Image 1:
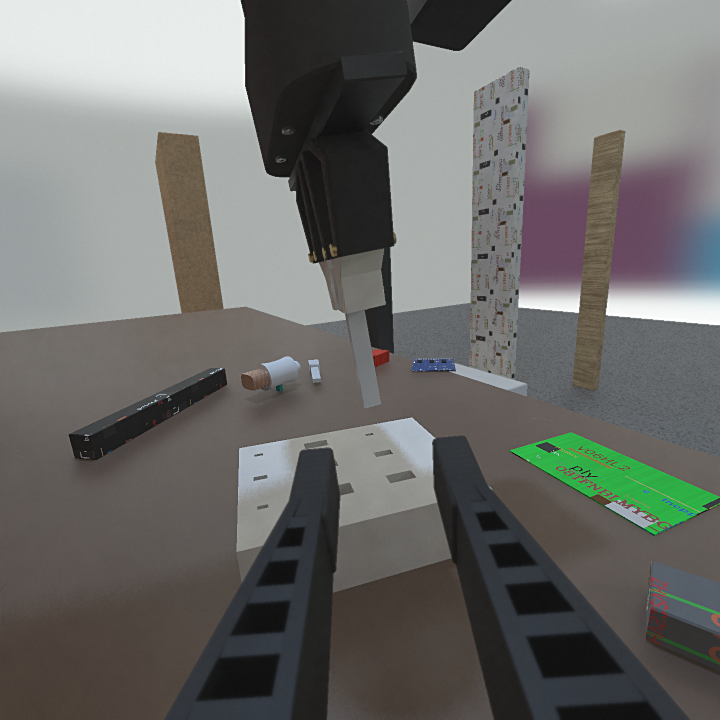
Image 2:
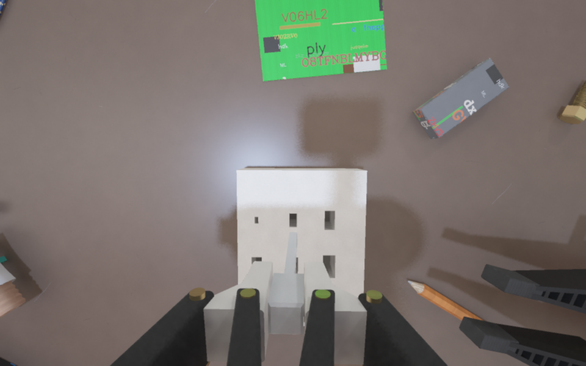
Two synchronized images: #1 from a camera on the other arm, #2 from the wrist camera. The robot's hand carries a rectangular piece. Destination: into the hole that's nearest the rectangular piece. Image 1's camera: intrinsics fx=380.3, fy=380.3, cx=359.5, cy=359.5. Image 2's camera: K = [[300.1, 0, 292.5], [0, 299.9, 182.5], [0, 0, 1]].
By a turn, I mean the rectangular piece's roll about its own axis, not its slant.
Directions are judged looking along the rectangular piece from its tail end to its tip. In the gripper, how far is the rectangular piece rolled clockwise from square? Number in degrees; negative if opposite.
0
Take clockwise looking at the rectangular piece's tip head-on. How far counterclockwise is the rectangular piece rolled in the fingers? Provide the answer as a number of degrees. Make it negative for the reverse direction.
0
